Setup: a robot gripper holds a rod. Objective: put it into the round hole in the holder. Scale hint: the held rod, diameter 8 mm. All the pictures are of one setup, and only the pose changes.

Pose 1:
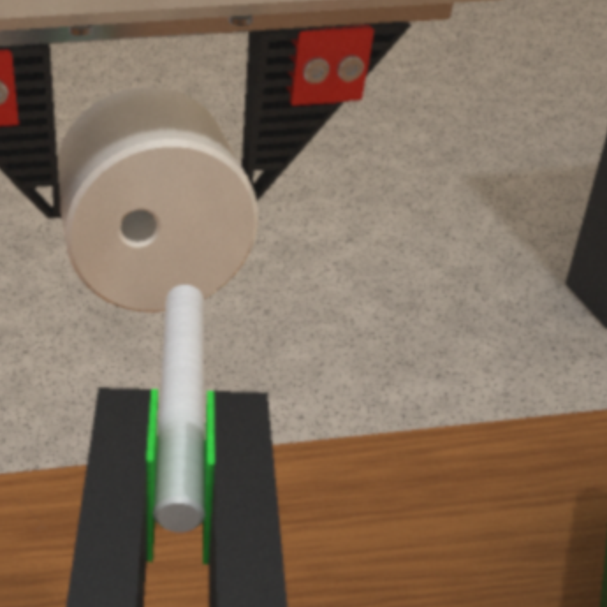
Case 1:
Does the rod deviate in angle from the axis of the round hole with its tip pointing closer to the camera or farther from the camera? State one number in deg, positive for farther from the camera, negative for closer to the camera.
4
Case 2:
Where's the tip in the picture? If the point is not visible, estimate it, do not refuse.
[184, 299]
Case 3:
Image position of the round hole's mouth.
[139, 228]
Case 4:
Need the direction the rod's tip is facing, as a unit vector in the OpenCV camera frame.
[0.07, -0.61, 0.79]

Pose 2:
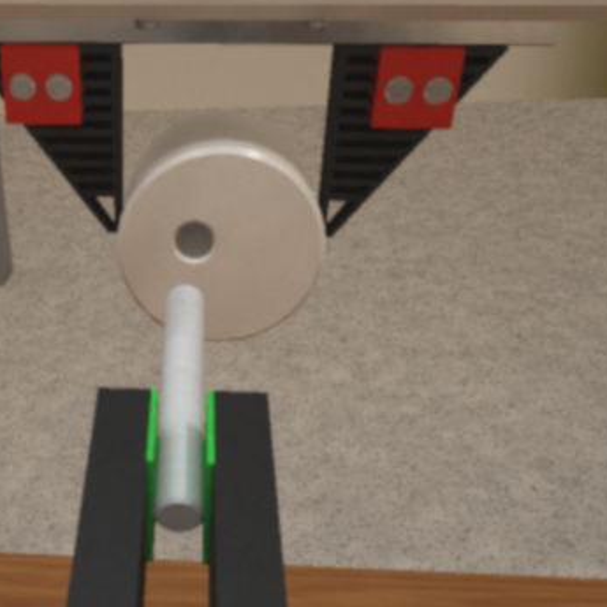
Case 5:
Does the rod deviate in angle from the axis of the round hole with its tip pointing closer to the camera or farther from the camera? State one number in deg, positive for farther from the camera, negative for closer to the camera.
-9
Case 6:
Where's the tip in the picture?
[184, 299]
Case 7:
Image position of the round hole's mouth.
[194, 242]
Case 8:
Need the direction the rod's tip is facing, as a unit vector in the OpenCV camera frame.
[0.07, -0.61, 0.79]

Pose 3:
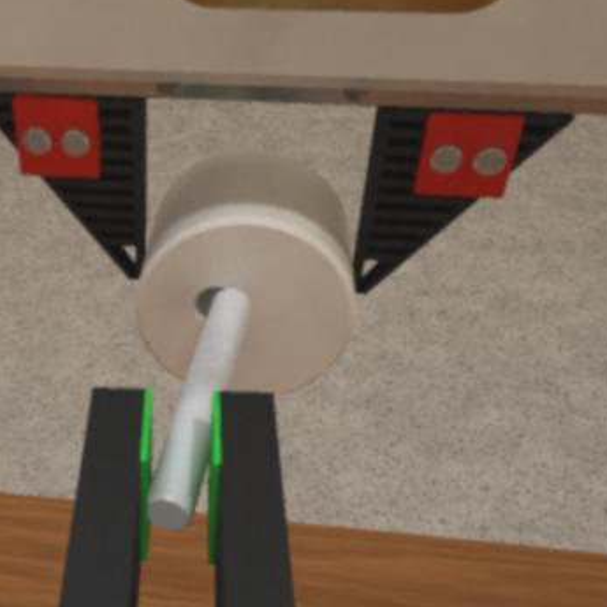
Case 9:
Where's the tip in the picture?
[232, 303]
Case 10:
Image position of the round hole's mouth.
[216, 307]
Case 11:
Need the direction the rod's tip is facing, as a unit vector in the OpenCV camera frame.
[0.26, -0.59, 0.76]

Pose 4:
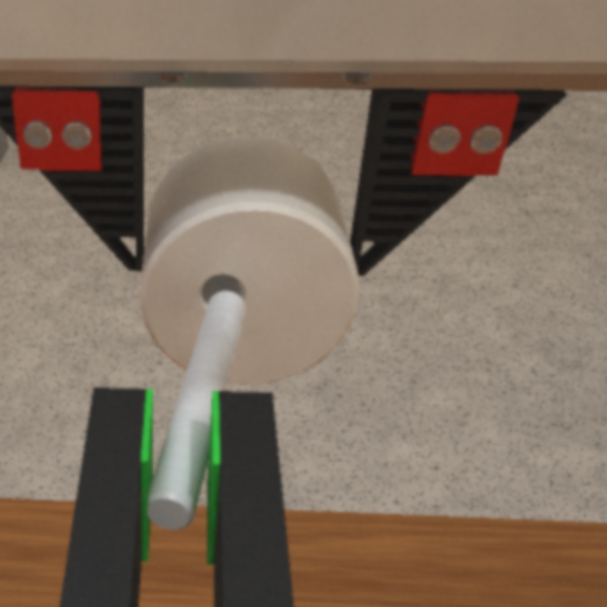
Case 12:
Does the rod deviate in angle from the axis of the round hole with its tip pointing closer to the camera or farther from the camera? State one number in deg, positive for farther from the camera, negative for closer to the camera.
2
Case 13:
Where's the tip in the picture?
[227, 306]
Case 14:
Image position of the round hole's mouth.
[221, 294]
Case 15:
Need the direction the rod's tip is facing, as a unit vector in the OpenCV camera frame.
[0.24, -0.58, 0.78]

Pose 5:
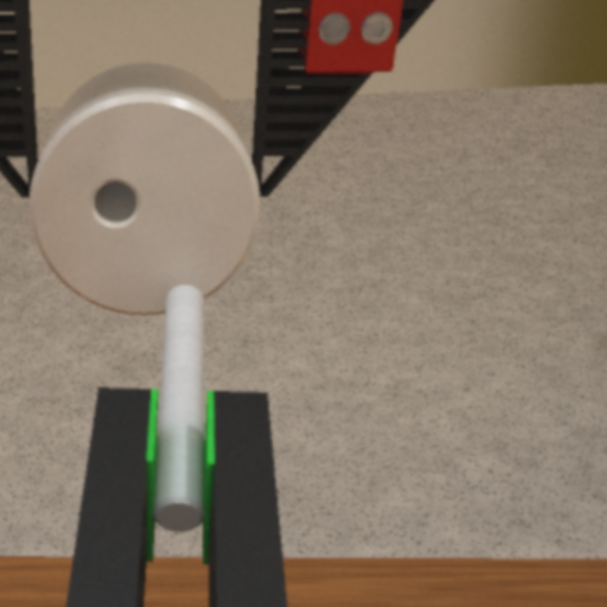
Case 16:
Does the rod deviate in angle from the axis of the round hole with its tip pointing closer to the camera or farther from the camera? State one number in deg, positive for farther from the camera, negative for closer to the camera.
-8
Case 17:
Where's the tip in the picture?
[184, 299]
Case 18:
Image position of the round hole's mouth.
[115, 203]
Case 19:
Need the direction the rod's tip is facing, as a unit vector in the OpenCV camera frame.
[0.07, -0.61, 0.79]
